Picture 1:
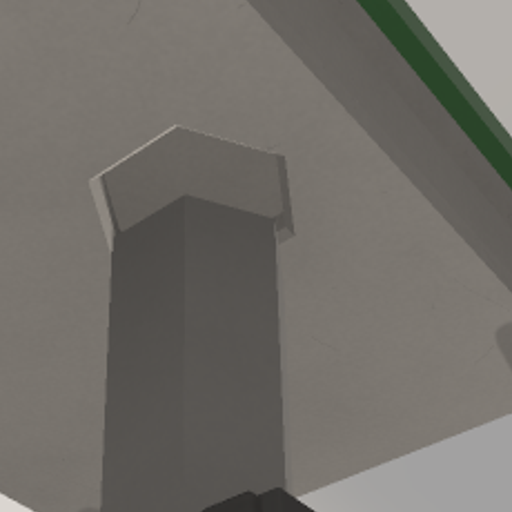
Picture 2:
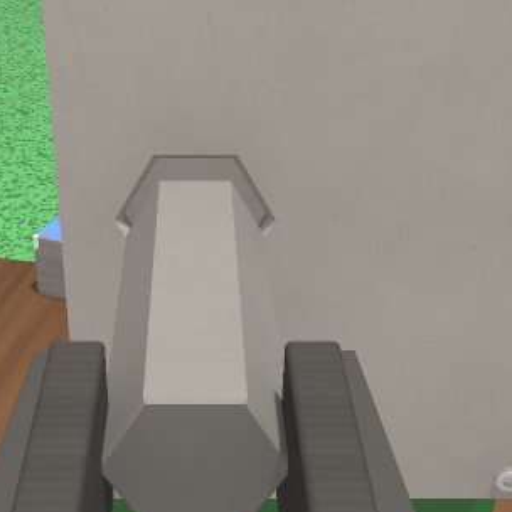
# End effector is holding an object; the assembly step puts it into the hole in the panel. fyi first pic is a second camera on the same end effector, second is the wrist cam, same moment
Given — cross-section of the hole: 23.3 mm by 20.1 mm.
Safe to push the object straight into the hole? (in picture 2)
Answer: Not yet. Shift the object 1.0 mm away from the camera. Then slide it straight in.
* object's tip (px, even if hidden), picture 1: (199, 257)
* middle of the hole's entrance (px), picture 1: (194, 209)
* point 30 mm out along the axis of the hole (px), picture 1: (194, 424)
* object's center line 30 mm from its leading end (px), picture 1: (200, 482)
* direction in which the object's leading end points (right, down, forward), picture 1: [0.02, -0.87, 0.49]
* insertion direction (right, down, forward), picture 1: [0.01, -0.87, 0.49]
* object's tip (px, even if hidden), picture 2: (195, 234)
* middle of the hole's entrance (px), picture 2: (195, 220)
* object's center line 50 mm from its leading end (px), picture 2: (195, 456)
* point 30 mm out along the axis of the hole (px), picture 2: (195, 324)
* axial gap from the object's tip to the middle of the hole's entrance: 6.6 mm
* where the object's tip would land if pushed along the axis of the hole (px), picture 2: (195, 214)
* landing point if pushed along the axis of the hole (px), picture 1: (199, 213)
